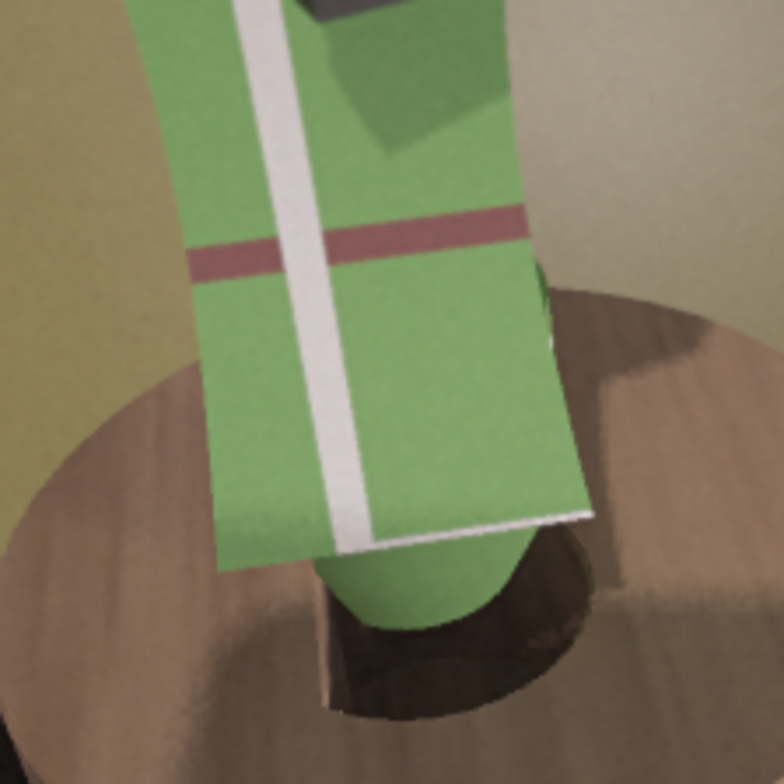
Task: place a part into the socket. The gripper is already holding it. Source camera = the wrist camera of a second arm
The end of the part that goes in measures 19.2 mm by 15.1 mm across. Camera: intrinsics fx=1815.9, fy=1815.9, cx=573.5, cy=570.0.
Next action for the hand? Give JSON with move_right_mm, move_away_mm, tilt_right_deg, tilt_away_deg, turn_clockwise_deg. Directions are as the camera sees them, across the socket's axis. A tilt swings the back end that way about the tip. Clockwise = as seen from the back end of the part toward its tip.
{"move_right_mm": 0.1, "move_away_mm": 0.0, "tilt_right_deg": 0, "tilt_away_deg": 0, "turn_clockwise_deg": 0}
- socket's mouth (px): (422, 595)
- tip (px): (415, 559)
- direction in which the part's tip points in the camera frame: [0.06, 0.75, 0.66]
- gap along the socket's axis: 3.0 mm
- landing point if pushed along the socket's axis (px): (421, 595)
